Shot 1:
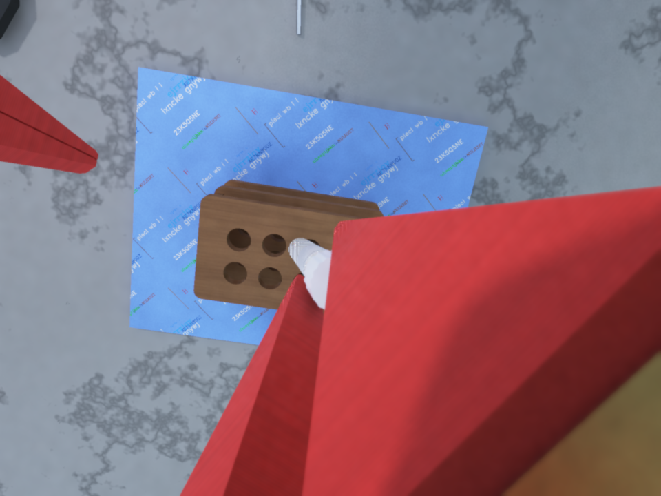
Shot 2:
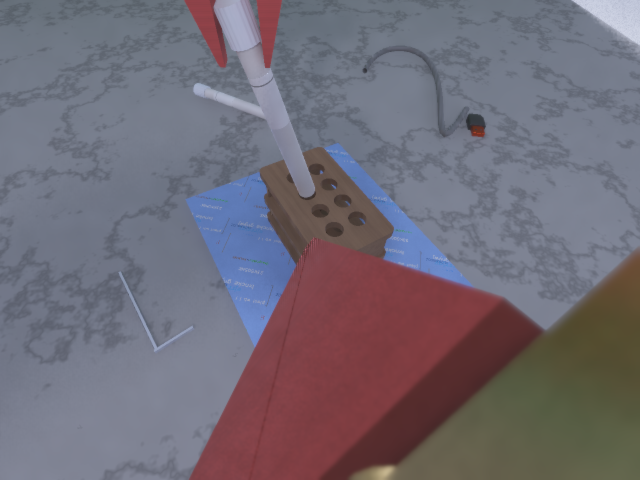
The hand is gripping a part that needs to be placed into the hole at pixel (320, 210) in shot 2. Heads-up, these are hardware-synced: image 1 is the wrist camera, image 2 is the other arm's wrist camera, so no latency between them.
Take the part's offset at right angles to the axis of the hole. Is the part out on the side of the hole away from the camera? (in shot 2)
Yes
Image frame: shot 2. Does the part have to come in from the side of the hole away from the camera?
Yes
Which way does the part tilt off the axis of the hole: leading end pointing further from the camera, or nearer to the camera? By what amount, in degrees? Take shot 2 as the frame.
further, 1.8 deg
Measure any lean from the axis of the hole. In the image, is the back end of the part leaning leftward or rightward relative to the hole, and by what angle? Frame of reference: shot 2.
Leftward, 14.9°
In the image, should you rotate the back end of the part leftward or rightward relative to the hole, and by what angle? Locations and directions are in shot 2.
Rightward, 14.9°
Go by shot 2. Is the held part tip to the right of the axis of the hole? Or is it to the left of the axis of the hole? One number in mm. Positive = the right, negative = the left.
-8.2
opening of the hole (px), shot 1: (274, 245)
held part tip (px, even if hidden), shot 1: (300, 249)
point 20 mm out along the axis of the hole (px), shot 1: (269, 258)
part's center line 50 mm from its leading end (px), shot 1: (312, 260)
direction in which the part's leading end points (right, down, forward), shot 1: [-0.15, -0.07, 0.99]
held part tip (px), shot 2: (307, 191)
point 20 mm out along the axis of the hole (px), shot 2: (321, 188)
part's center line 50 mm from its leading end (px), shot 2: (280, 125)
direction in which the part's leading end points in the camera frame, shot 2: [0.23, 0.53, 0.82]
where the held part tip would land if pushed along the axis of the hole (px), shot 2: (307, 199)
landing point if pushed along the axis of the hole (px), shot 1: (301, 245)
